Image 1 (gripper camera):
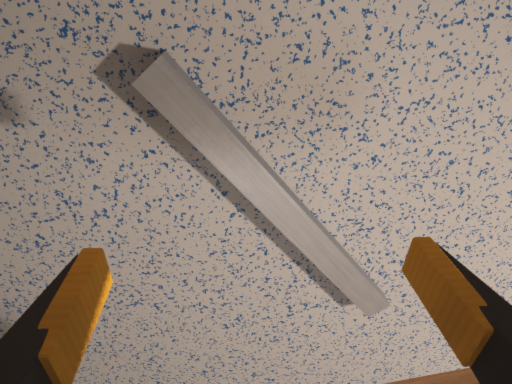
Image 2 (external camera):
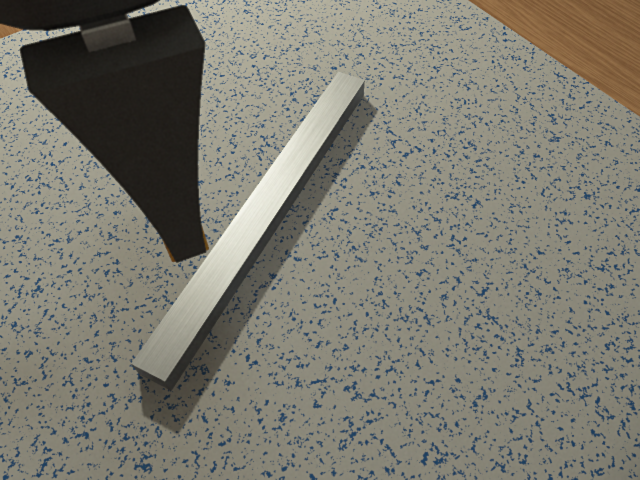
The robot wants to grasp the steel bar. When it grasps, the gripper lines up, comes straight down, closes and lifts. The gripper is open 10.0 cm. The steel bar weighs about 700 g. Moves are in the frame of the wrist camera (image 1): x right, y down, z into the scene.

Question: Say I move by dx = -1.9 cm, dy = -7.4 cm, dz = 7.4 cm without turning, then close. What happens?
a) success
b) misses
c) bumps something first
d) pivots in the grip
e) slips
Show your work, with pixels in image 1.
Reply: Open fingertips: [136, 101] and [313, 101]
Their height above the table: 0.9 cm
Way in: clear.
The fingers overlap it by 0.7 cm from their tips.
Width at the pads: 3.6 cm
Once gripped, the pads press on it about 30° from head-on.
Weight: about 700 g
Center of mass: [291, 216], 10.8 cm horizontally from the middle of where it's gripped
That's more twist than the pads can resist.
Answer: d
